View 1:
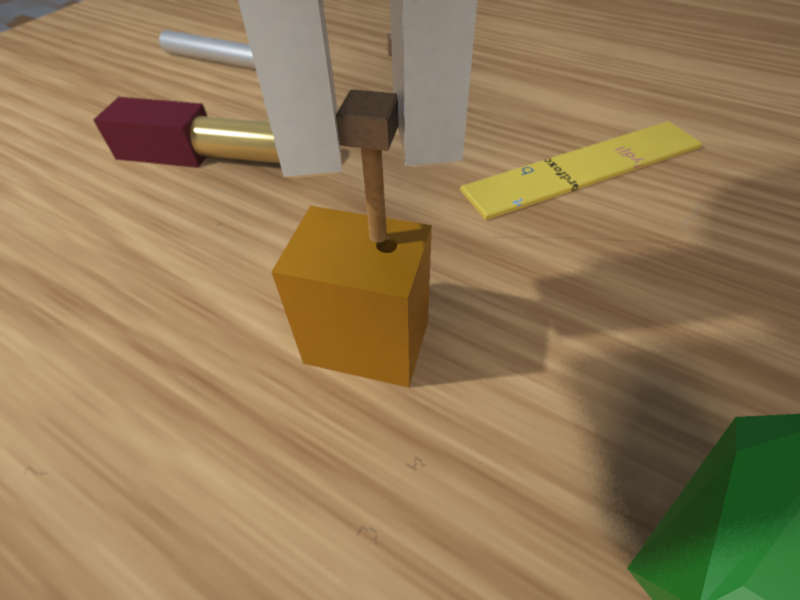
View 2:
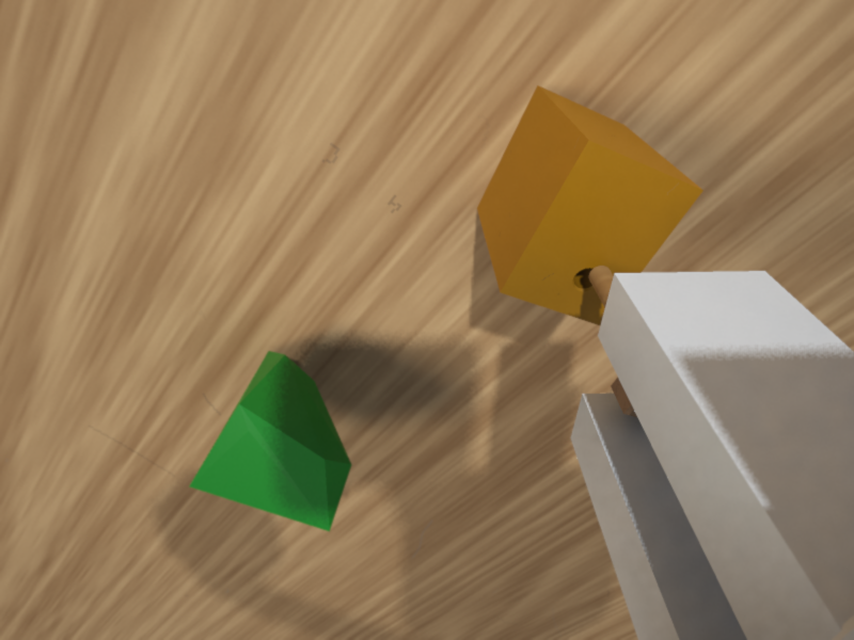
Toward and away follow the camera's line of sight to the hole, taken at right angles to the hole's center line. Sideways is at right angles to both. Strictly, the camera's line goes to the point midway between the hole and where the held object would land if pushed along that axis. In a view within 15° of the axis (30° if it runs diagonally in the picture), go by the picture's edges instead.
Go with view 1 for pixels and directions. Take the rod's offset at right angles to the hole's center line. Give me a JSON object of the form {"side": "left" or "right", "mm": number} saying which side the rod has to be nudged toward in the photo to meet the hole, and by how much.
{"side": "right", "mm": 2.2}
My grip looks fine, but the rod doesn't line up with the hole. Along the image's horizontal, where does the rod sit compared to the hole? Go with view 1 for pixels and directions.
To the left of it.
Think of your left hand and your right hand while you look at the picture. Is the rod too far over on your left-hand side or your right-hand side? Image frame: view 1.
It's too far over on the left-hand side.
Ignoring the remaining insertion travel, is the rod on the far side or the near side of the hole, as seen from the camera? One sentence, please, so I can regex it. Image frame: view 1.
It is on the far side.
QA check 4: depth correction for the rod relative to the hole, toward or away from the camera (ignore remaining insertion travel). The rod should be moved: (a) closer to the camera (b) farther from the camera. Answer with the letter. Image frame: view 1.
a
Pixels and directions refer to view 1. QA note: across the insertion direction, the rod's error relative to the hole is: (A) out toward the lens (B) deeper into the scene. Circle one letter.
B
